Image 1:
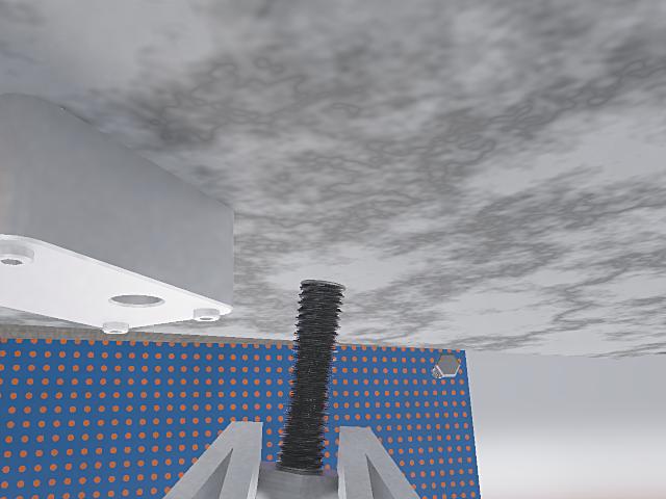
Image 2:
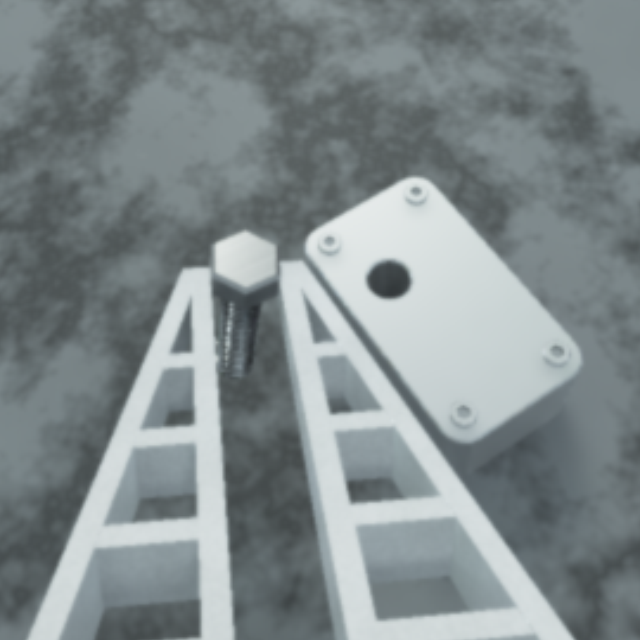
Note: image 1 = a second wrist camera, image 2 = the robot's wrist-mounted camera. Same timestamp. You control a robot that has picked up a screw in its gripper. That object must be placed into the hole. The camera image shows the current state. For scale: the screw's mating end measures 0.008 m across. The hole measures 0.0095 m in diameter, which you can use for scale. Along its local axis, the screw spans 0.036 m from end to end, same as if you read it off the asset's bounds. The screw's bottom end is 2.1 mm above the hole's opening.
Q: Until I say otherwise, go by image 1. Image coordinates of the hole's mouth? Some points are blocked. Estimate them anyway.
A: (136, 301)
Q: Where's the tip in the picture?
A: (323, 284)
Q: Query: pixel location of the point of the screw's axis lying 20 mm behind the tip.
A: (307, 405)
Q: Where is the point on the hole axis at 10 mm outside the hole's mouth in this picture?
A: (134, 353)
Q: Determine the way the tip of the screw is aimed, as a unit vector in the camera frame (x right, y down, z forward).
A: [0.13, -0.97, 0.20]
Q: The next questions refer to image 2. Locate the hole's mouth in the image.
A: (389, 278)
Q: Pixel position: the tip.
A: (234, 363)
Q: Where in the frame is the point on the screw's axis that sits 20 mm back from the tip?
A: (240, 308)
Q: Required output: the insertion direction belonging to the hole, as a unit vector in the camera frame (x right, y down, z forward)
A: [0.07, 0.56, 0.83]
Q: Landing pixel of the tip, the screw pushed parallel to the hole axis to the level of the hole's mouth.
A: (235, 367)
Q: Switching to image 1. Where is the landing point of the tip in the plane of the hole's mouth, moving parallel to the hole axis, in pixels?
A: (322, 272)
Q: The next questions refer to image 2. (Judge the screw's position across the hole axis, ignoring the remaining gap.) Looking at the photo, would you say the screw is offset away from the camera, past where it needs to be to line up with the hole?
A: No
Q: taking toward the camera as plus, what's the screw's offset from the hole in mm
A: +18.5 mm
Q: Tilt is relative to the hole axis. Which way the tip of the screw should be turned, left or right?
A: It should be turned to the right.
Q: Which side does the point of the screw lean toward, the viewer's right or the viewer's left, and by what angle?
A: The viewer's left, 9°
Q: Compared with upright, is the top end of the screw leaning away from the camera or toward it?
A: away
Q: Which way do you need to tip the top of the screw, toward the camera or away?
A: toward
